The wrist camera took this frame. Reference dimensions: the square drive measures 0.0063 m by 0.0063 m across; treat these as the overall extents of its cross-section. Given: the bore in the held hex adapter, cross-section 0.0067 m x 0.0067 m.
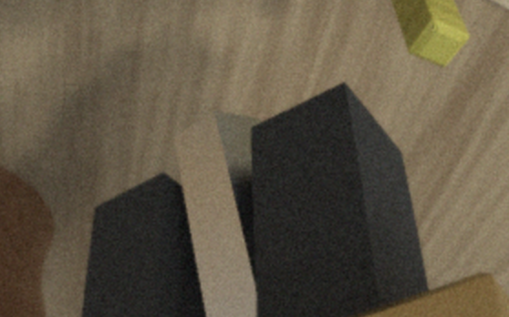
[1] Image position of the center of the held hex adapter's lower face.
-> (220, 142)

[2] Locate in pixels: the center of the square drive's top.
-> (440, 48)

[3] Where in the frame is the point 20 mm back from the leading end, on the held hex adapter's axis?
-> (249, 266)

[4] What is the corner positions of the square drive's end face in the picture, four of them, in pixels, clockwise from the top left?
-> (435, 27), (467, 41), (445, 69), (413, 55)

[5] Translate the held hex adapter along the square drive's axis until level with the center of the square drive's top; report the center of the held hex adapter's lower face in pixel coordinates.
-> (220, 125)

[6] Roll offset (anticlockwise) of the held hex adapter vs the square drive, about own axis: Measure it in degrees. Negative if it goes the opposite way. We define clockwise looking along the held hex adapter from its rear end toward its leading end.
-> -30.5

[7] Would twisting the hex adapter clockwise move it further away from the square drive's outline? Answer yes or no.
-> Yes

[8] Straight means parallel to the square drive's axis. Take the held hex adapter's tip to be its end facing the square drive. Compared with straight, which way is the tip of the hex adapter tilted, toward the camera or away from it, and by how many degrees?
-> Toward the camera, 5.8°

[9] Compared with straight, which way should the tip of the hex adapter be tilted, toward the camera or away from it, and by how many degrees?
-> Away from the camera, 5.8°

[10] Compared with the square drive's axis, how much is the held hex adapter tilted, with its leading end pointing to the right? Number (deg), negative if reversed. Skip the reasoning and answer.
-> -9.3

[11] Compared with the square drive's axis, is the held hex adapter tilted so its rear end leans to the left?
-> no

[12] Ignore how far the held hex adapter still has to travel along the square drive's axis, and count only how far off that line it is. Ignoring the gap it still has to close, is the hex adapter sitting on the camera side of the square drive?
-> No

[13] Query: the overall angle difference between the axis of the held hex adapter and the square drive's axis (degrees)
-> 10.9°
